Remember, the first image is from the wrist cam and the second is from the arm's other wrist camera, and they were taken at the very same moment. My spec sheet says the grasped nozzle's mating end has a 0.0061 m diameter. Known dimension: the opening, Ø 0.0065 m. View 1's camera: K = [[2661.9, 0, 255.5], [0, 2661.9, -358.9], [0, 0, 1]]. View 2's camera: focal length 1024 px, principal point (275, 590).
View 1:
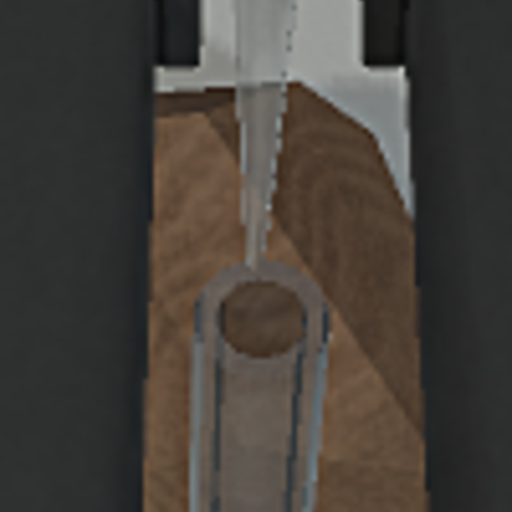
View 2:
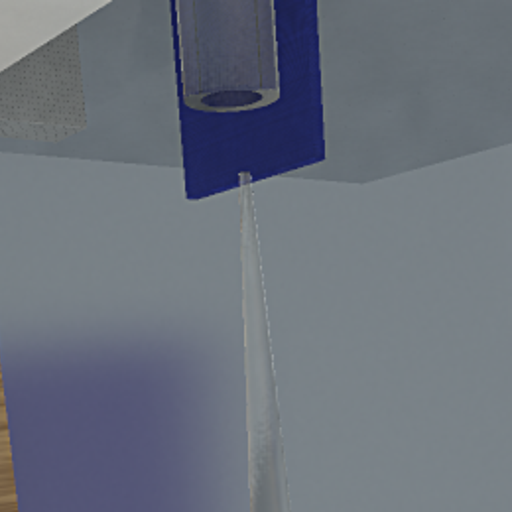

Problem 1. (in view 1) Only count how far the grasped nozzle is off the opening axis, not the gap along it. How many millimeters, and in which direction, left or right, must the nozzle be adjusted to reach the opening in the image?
0.8 mm, right
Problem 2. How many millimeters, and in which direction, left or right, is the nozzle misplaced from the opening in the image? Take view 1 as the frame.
0.8 mm, left
